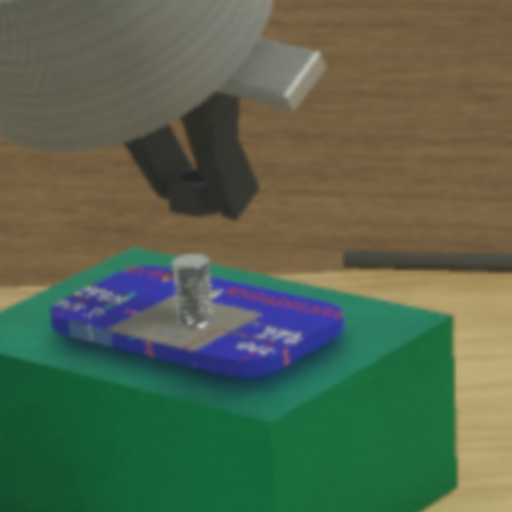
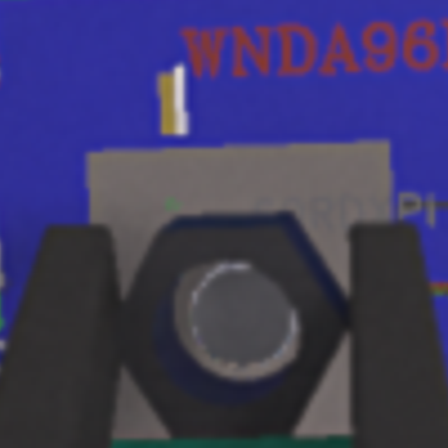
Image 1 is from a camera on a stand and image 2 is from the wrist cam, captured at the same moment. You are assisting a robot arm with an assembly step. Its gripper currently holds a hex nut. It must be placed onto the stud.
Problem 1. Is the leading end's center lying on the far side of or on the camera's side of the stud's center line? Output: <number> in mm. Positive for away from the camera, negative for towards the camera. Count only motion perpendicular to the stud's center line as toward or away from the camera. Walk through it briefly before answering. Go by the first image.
The first image: leading end at (201, 206), stud at (190, 260)
The second image: leading end at (241, 311), stud at (242, 317)
Let g be the gap along the axis, d the offset away from the first image's camera, and s the offset to the right in the first image
s ≈ 4.0 mm
In the first image it looks 14.2 mm out along the axis: 0.94 g + 0.34 d = 14.2
In the second image it looks -0.3 mm across the axis (right is positive): -0.98 d + 0.22 s = -0.3
Solving: g = 14.7 mm, d = 1.2 mm
So: +1.2
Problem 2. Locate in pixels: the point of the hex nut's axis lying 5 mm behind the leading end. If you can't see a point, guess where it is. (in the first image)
(200, 188)
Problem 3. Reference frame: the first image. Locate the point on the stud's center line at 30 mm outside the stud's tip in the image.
(183, 154)
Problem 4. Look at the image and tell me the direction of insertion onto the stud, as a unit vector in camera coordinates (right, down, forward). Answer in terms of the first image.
[0.07, 0.91, 0.41]
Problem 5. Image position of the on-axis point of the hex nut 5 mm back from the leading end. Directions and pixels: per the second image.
(231, 325)
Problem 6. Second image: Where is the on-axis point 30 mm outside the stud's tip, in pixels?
(181, 404)
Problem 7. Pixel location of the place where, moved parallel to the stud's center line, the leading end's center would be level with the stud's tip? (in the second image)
(265, 278)
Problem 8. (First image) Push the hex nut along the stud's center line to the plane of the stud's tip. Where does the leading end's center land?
(205, 257)
